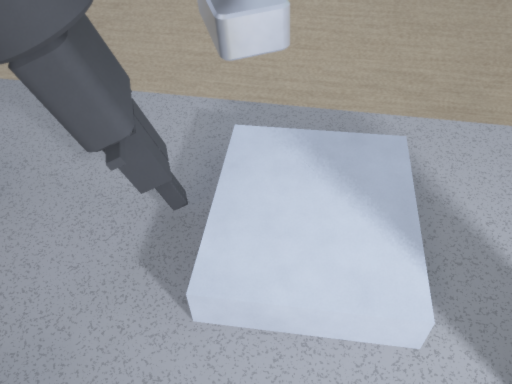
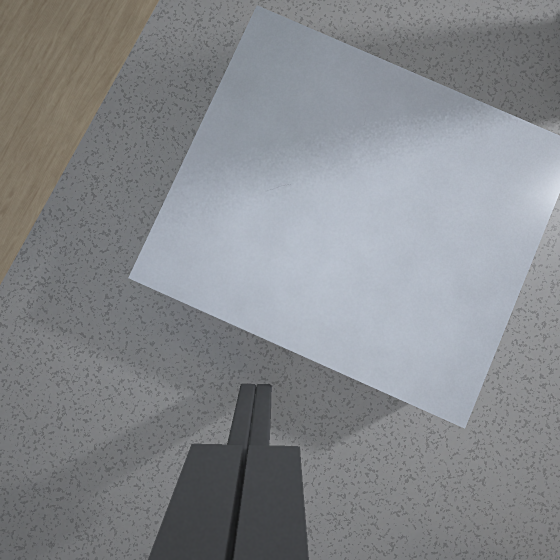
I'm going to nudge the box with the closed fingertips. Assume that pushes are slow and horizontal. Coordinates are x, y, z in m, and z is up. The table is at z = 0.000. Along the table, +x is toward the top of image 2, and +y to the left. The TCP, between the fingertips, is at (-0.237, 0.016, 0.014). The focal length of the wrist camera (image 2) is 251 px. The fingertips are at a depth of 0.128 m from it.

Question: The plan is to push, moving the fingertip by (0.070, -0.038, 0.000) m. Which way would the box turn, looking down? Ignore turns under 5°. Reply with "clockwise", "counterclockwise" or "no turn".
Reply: no turn

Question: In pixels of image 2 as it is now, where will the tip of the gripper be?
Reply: (328, 257)

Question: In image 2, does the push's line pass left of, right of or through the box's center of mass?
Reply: Through it
